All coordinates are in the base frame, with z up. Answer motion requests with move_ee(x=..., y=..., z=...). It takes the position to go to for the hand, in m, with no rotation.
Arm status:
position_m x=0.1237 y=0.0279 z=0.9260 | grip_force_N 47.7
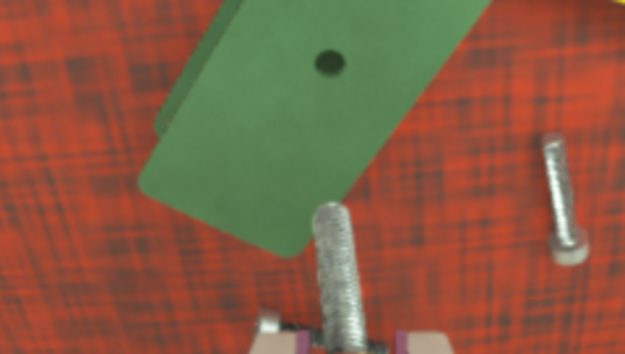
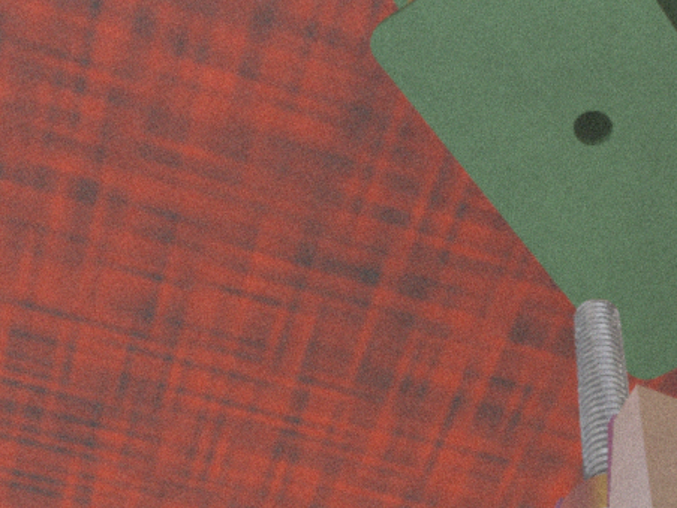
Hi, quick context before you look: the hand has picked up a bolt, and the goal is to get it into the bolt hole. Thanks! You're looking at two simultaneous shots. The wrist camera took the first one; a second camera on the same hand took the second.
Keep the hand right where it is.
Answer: move_ee(x=0.1237, y=0.0279, z=0.9260)
